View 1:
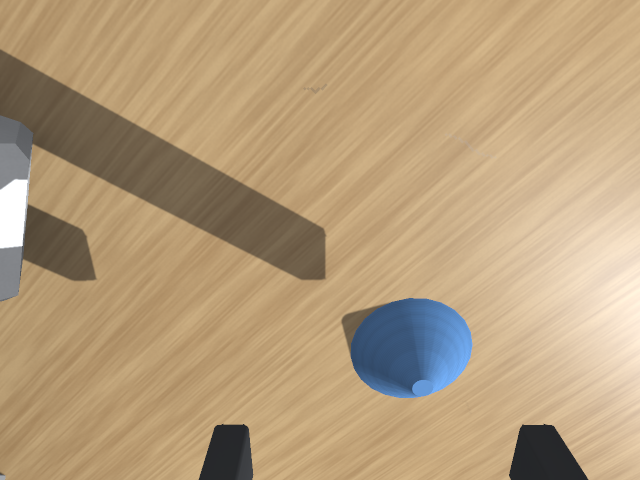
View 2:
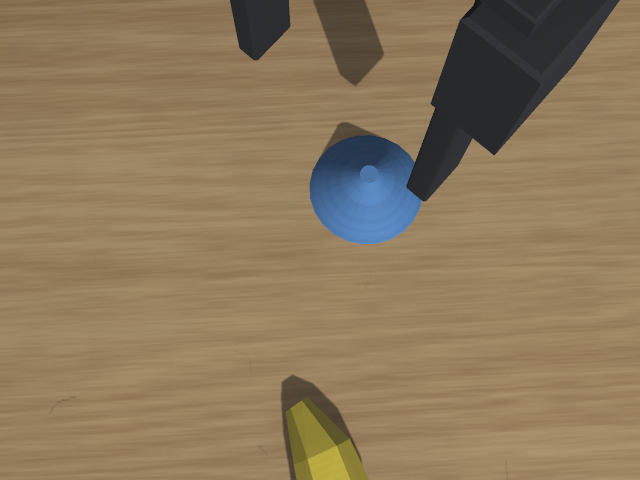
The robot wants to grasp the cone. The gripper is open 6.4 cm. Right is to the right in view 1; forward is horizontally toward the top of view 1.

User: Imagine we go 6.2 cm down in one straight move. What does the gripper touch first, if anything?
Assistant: The cone
